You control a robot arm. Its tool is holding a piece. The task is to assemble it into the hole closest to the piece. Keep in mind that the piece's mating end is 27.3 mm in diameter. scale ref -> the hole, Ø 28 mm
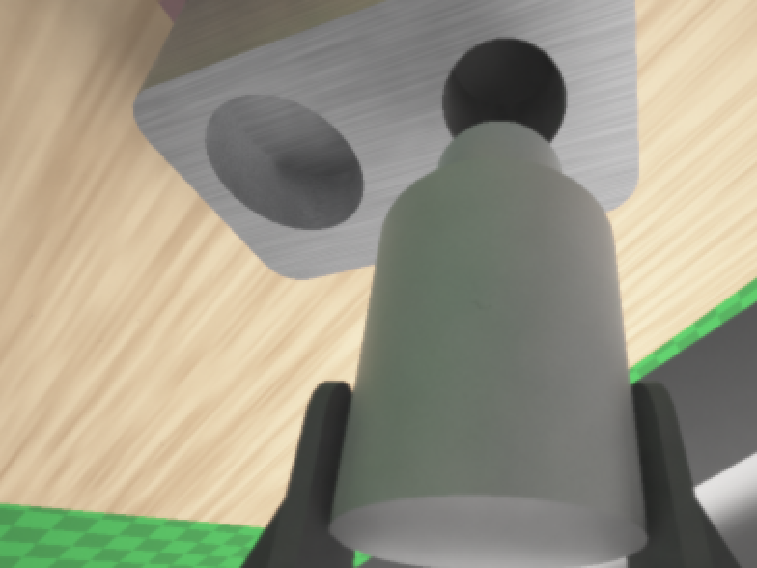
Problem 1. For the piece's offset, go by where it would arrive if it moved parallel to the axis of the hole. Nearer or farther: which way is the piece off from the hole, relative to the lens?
Farther
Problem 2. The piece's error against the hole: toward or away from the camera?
Away
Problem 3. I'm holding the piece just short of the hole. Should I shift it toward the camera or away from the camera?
I should shift it toward the camera.
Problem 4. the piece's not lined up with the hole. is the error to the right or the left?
to the left
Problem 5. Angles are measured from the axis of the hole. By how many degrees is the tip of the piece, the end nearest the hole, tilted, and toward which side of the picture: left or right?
1.7° to the right
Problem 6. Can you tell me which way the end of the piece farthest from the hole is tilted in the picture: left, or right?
Left
